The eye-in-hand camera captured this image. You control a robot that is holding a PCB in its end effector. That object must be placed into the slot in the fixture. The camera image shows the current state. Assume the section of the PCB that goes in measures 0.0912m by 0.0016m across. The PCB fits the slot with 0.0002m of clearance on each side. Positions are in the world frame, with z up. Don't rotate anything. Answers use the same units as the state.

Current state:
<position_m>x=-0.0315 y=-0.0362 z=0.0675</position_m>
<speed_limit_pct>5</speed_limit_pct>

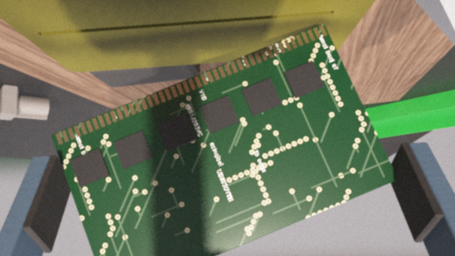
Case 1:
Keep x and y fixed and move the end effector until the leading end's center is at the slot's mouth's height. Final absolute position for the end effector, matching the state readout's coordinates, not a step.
x=-0.0315 y=-0.0362 z=0.0505
